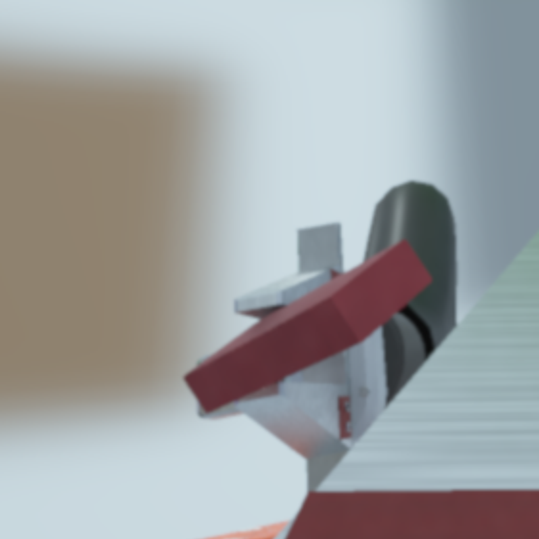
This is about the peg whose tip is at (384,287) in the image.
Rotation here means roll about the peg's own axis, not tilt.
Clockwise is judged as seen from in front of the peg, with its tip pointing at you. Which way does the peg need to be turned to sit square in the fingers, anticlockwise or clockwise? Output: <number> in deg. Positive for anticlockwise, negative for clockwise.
-32
